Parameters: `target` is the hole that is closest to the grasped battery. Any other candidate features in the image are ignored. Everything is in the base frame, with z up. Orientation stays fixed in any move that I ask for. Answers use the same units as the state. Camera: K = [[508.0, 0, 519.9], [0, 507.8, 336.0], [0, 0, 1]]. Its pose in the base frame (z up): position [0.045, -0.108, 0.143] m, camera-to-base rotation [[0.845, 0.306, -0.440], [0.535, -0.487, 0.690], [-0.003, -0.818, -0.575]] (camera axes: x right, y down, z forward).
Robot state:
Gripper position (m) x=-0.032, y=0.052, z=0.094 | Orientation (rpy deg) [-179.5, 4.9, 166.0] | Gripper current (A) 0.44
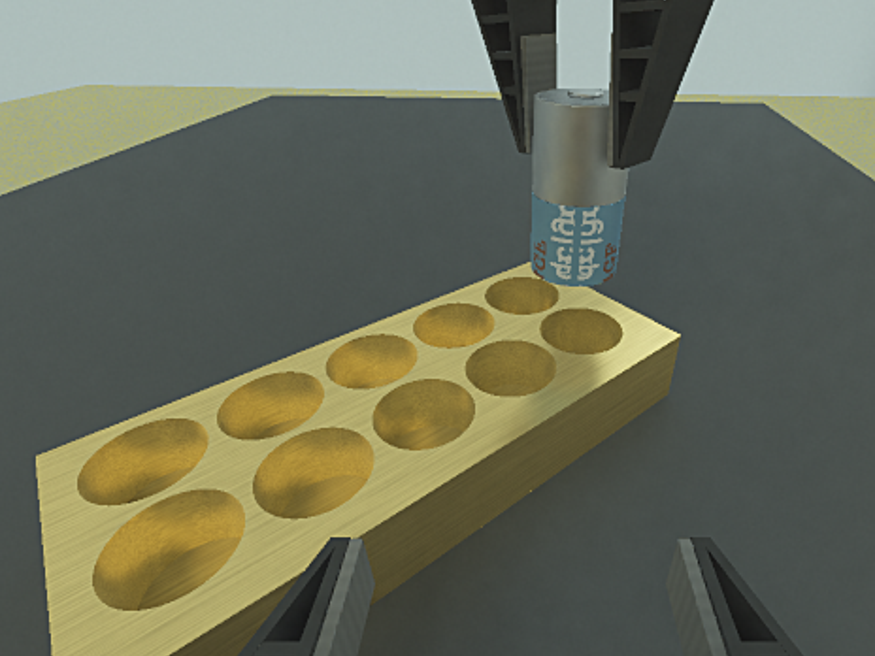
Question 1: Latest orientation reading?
[-179.5, 4.9, 166.0]

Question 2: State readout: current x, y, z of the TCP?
x=-0.032, y=0.052, z=0.094

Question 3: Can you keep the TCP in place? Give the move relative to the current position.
x=0.000, y=0.000, z=0.000
